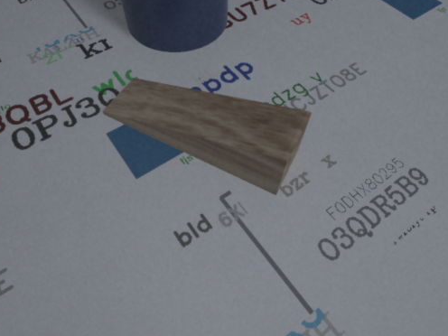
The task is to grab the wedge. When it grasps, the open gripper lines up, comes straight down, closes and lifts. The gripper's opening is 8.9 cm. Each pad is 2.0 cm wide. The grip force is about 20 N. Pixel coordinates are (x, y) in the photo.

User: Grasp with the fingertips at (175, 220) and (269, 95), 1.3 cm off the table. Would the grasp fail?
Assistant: No.
